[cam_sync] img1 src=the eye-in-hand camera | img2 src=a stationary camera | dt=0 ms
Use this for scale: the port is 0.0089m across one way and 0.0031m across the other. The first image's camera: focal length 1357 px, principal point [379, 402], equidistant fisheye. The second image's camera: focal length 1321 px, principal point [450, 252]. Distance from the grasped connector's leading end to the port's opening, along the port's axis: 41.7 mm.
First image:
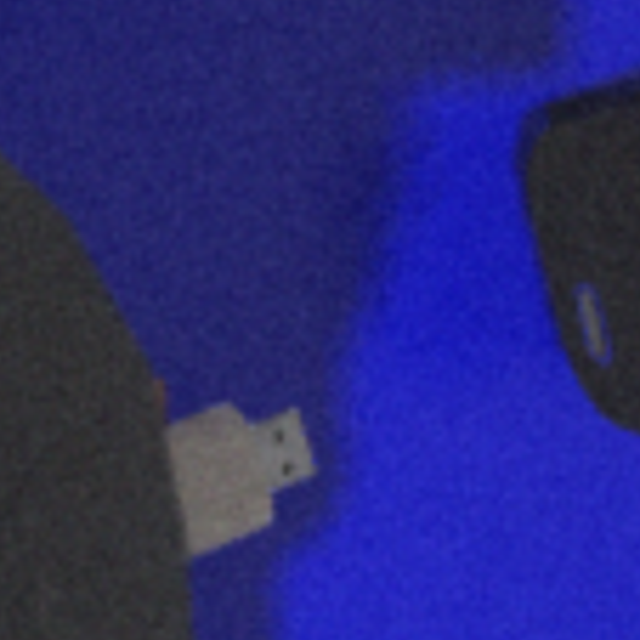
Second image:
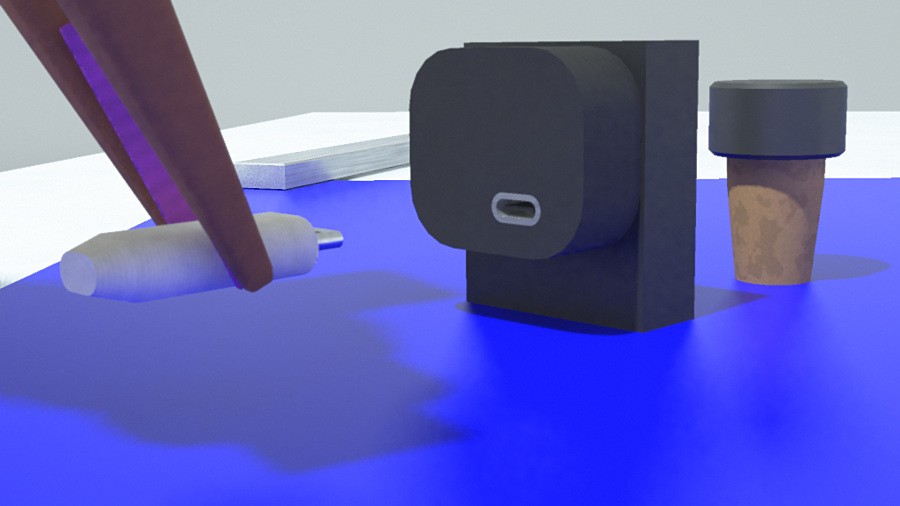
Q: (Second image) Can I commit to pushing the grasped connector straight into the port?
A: Yes. It's lined up and straight, so push it straight in.
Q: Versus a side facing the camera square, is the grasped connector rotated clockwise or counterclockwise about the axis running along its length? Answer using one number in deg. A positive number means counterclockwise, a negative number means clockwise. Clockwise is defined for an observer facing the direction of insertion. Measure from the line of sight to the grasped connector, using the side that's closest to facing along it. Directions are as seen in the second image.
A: -10.8
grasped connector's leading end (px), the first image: [304, 441]
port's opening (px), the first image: [593, 323]
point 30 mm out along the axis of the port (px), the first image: [392, 405]
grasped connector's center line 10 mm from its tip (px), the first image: [225, 472]
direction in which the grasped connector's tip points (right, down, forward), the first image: [0.85, -0.34, 0.39]
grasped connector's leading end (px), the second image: [326, 237]
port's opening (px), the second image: [515, 209]
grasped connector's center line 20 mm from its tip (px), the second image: [212, 253]
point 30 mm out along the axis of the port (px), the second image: [384, 228]
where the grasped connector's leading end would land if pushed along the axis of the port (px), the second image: [515, 209]
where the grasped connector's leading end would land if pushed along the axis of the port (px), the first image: [593, 323]
